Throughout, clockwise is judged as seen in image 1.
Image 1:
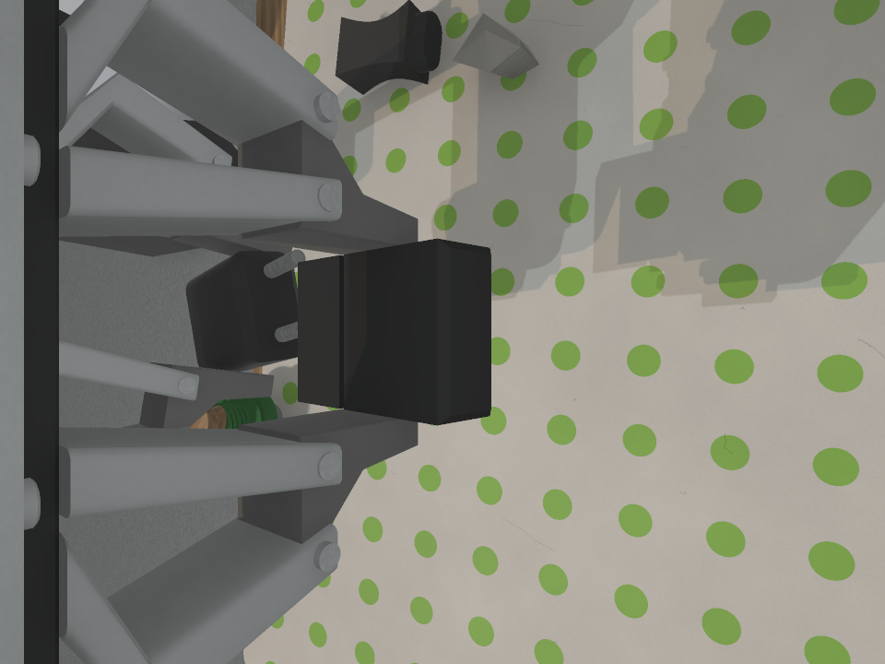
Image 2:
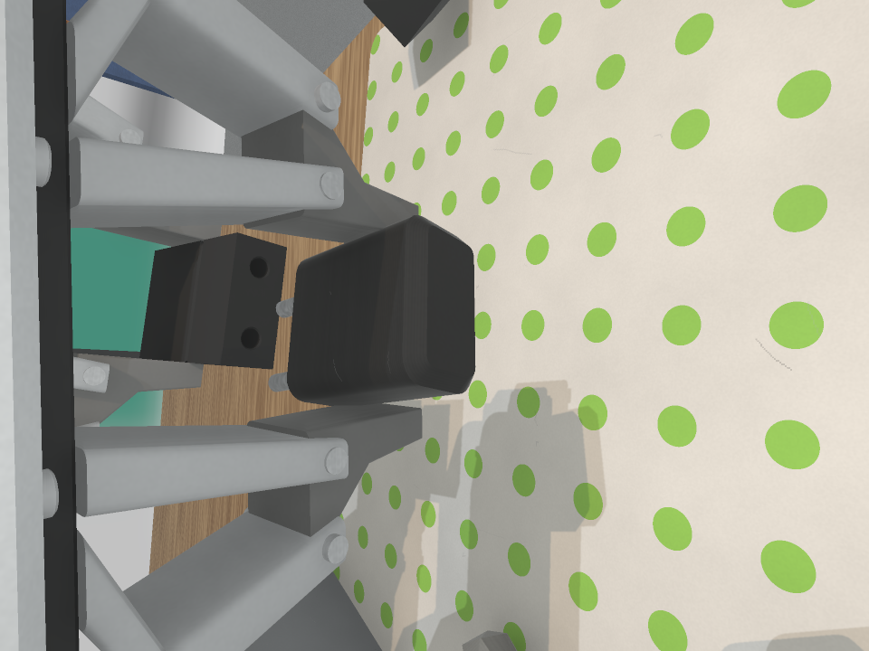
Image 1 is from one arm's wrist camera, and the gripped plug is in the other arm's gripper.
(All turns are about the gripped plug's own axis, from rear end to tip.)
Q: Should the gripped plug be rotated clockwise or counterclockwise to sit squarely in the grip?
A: Clockwise

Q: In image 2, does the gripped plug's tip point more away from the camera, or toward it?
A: Away
